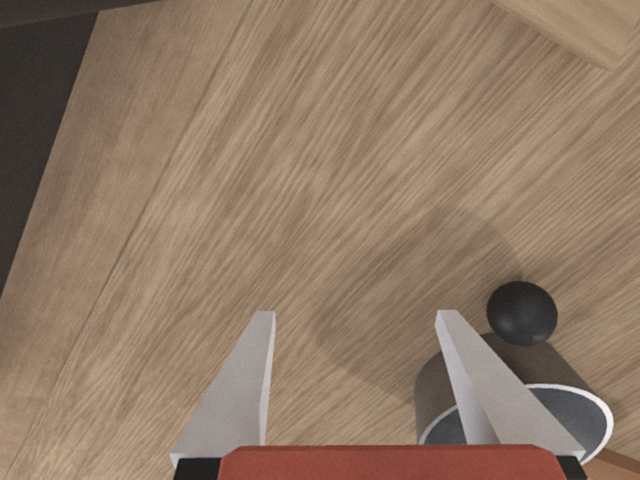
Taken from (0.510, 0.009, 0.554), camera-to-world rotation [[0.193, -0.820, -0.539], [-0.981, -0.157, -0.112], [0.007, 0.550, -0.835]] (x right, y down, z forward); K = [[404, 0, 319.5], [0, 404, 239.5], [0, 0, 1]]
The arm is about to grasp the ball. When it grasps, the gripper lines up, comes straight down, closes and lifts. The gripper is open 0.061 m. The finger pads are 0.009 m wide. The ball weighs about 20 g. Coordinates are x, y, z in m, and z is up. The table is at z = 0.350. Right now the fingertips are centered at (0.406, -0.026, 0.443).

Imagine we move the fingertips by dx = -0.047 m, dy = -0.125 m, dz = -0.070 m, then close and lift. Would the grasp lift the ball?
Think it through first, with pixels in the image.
Open fingertips: (475, 318) and (573, 318)
Their height above the table: 0.023 m
Way in: clear.
The fingers overlap it by 0.017 m from their tips.
Width at the pads: 0.039 m
Once gripped, the pads press on it about 10° from head-on.
Weight: about 20 g
Center of mass: (520, 313), 0.002 m horizontally from the middle of where it's gripped
The pads can hold that.
Answer: Yes.

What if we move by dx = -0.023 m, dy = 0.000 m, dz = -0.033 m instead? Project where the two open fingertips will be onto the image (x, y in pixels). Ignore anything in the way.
(274, 302) and (402, 301)

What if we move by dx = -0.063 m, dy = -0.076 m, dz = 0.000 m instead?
(414, 432) and (540, 431)

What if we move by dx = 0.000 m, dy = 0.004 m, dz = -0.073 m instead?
(280, 218) and (395, 218)

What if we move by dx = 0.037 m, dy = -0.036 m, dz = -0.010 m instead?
(390, 238) and (559, 238)
